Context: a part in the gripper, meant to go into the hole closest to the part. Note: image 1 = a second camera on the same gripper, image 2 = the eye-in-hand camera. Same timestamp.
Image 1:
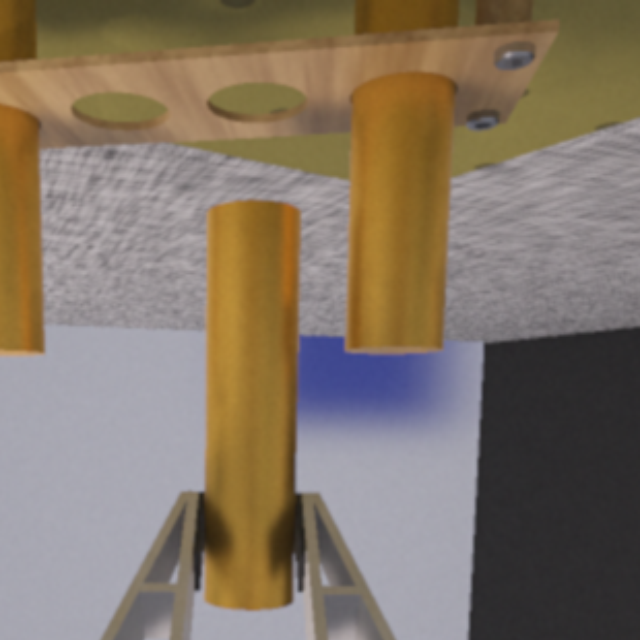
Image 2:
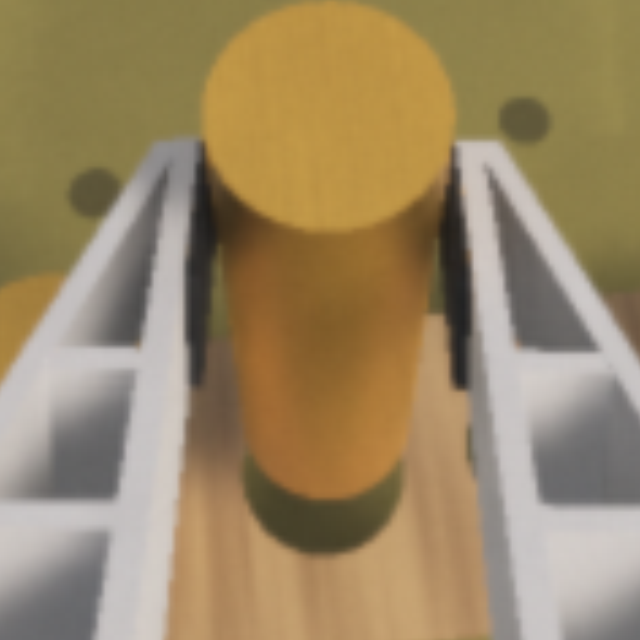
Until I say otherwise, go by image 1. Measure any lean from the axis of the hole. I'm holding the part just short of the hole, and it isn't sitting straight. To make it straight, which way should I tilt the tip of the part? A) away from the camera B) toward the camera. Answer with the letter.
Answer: B

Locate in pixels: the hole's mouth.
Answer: (257, 104)

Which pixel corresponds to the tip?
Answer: (254, 214)

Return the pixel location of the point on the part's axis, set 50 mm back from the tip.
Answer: (250, 459)

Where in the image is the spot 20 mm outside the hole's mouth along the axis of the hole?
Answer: (256, 209)

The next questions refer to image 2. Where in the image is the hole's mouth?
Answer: (322, 472)

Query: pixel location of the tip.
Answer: (326, 413)

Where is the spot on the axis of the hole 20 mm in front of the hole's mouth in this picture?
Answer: (322, 421)

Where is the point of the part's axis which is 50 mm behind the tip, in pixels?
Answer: (327, 255)

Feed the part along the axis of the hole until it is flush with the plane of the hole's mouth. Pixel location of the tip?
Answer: (326, 466)

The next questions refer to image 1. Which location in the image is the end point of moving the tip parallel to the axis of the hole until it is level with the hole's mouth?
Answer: (255, 105)
